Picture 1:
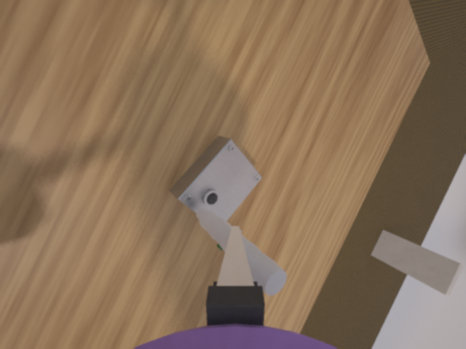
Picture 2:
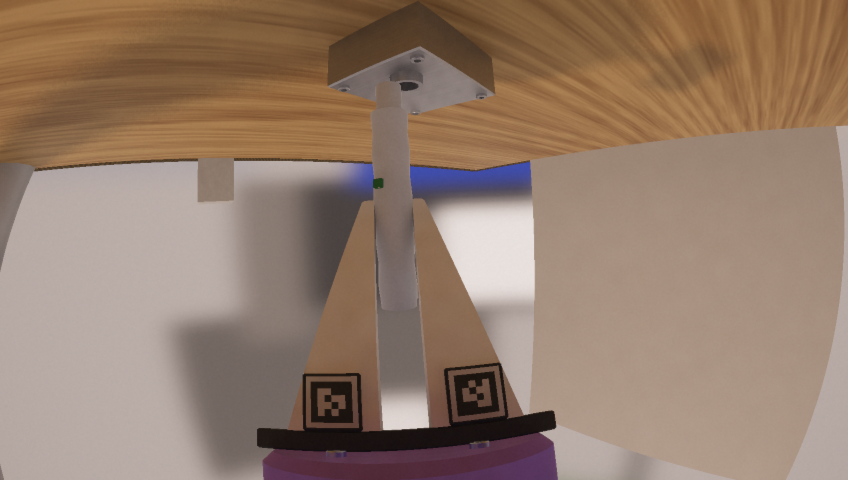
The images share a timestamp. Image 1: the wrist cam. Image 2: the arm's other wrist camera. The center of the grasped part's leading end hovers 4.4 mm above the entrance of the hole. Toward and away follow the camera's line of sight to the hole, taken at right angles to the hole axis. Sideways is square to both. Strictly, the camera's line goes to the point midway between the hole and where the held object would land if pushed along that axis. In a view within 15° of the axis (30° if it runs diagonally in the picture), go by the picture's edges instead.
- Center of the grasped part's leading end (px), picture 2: (388, 86)
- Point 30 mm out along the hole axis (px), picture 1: (231, 213)
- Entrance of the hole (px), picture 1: (212, 198)
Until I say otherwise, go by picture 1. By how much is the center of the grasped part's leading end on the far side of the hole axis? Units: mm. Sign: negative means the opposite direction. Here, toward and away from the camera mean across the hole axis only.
-1.7
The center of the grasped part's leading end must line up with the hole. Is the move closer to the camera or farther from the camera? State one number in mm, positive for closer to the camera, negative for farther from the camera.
-1.7
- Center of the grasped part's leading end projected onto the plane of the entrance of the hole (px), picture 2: (388, 76)
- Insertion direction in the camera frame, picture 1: [-0.54, -0.26, 0.80]
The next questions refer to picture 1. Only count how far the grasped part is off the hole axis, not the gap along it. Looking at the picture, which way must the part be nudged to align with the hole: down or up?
Up
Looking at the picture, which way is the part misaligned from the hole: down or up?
Down
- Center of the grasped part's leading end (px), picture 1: (202, 213)
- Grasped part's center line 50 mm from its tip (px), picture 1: (235, 244)
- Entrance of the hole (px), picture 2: (406, 86)
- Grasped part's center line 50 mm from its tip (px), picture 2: (393, 210)
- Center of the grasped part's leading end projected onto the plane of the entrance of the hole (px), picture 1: (199, 211)
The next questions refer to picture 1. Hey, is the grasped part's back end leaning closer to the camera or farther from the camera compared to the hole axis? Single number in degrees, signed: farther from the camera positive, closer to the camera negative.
-1
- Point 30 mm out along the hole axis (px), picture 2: (409, 152)
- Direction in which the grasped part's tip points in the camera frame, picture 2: [-0.06, -1.00, -0.04]
